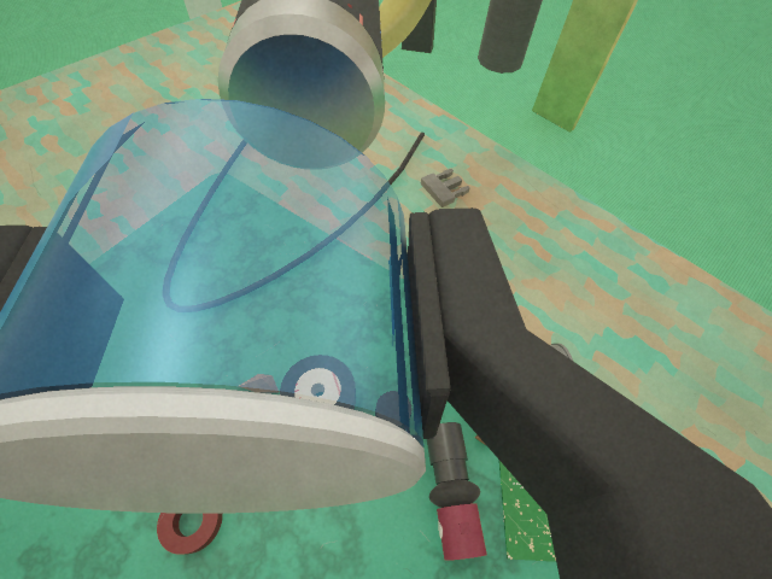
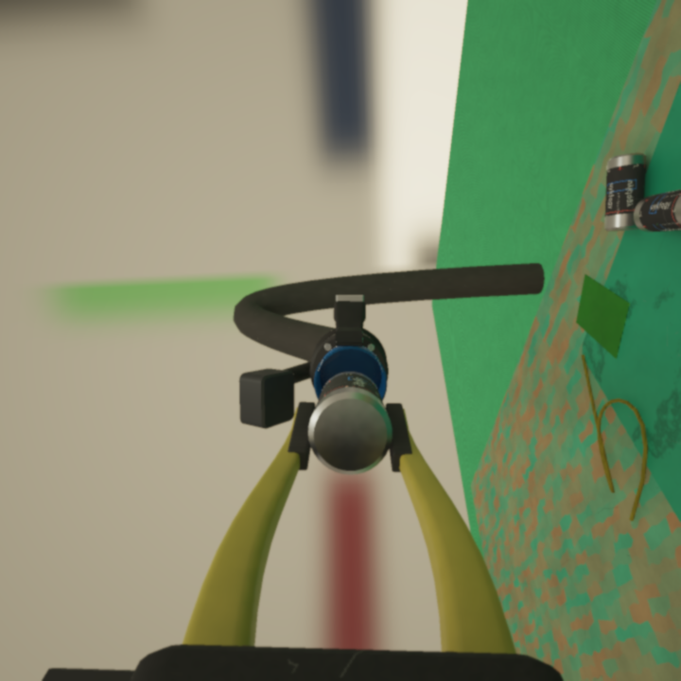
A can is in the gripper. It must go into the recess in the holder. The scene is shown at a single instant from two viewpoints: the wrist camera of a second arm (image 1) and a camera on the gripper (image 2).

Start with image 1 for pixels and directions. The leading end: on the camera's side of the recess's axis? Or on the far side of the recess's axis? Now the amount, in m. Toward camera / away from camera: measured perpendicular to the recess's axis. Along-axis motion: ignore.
0.0014 m to the camera's side
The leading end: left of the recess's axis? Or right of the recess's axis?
Right
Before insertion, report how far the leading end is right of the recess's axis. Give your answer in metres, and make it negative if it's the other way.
0.0040
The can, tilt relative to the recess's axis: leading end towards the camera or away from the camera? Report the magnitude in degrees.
0 degrees
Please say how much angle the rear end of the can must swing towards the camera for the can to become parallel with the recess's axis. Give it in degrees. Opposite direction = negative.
0
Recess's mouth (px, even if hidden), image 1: (258, 236)
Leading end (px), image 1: (303, 110)
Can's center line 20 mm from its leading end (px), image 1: (310, 54)
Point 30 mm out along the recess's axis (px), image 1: (280, 111)
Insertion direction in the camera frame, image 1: [0.04, 0.84, -0.55]
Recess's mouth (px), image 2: (350, 383)
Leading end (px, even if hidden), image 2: (350, 400)
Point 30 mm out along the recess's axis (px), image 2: (350, 392)
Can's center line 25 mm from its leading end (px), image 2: (350, 411)
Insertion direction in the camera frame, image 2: [0.02, -0.05, 1.00]
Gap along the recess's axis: 0.0298 m
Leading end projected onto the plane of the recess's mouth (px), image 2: (350, 391)
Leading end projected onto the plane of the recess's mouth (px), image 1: (288, 235)
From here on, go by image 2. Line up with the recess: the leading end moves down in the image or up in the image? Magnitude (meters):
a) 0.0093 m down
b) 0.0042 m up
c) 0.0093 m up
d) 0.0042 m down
b
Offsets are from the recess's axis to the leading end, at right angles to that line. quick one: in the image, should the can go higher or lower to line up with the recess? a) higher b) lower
a
